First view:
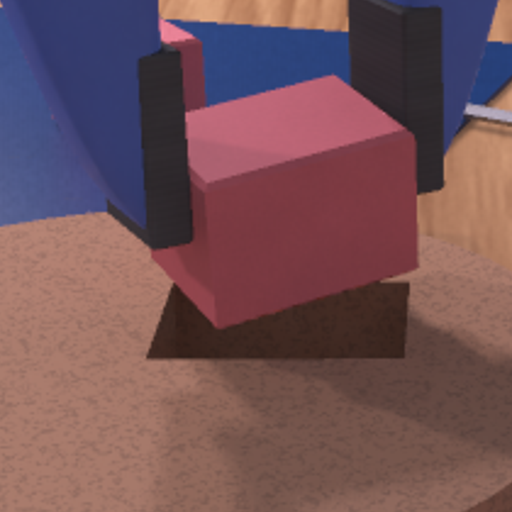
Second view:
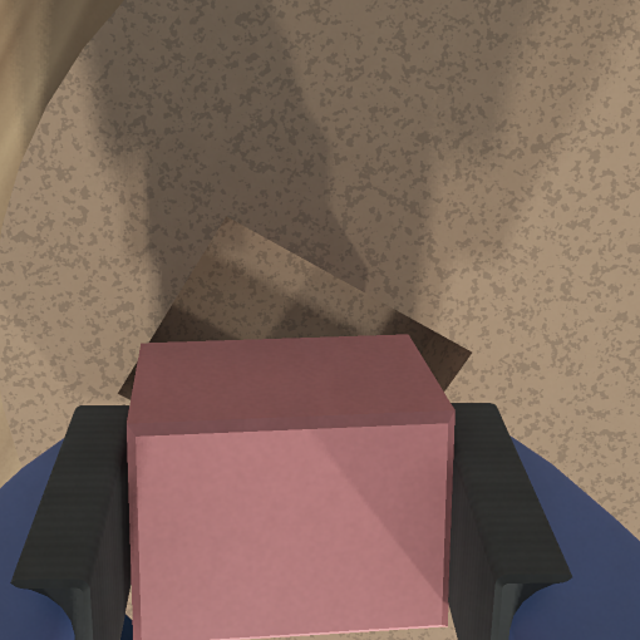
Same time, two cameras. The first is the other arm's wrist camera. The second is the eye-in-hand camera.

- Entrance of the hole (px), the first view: (282, 319)
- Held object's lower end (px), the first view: (283, 267)
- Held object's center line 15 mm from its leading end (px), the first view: (277, 181)
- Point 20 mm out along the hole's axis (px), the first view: (276, 196)
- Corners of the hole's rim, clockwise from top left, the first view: (172, 283), (410, 281), (404, 358), (145, 359)
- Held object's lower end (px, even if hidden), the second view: (276, 428)
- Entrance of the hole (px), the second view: (294, 373)
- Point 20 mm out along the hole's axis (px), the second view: (299, 460)
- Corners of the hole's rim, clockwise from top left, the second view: (226, 216), (472, 352), (356, 514), (117, 393)
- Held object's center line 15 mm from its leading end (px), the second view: (286, 488)
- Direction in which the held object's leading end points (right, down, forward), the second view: [-0.09, -0.17, 0.98]
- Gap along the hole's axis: 6 mm
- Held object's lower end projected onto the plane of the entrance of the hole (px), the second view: (275, 401)
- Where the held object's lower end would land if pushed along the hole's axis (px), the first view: (285, 306)

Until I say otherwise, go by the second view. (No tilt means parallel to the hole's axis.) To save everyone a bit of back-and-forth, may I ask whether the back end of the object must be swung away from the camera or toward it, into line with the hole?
Away

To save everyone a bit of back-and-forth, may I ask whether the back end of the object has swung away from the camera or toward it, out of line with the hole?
Toward

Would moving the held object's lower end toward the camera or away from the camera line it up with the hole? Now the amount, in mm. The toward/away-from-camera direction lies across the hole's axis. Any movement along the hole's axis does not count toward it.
4 mm toward

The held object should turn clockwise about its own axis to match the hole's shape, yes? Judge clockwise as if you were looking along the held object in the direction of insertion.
Yes

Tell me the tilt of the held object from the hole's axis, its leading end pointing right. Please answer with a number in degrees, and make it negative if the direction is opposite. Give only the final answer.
-4
